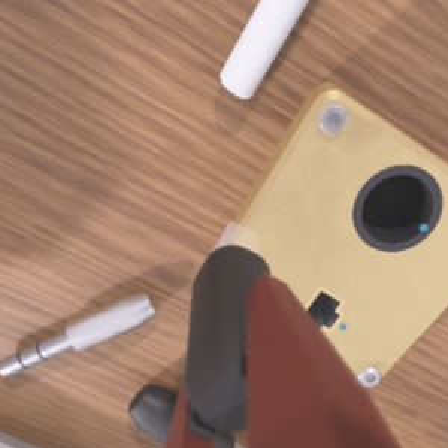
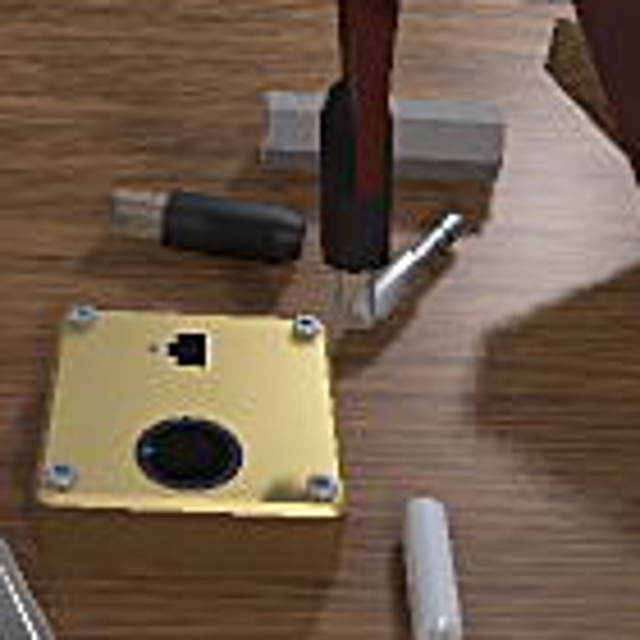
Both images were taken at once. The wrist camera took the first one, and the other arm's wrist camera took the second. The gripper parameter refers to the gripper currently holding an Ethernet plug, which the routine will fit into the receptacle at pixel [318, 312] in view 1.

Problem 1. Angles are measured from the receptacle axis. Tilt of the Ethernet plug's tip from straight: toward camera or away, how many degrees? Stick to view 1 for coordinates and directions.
Toward, 5°
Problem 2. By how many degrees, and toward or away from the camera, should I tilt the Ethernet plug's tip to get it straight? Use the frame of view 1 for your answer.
5 degrees, away from the camera.
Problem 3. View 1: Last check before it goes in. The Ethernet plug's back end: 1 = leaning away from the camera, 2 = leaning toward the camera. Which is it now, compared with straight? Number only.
1
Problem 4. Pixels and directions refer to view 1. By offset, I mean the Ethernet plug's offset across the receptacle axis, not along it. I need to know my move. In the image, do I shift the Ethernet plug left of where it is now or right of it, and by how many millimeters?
Right of it, 20.9 mm
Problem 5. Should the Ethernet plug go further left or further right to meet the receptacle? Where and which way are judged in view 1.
right
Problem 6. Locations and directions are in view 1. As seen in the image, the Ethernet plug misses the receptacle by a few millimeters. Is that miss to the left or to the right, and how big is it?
To the left, 20.9 mm
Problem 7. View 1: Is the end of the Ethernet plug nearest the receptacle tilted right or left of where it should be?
left
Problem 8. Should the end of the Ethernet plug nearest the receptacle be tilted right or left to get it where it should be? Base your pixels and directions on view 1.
right
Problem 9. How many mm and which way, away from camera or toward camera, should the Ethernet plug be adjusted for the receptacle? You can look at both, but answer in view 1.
28.6 mm away from the camera.
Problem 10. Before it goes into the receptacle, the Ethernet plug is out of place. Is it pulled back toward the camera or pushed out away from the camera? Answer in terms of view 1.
Pulled back
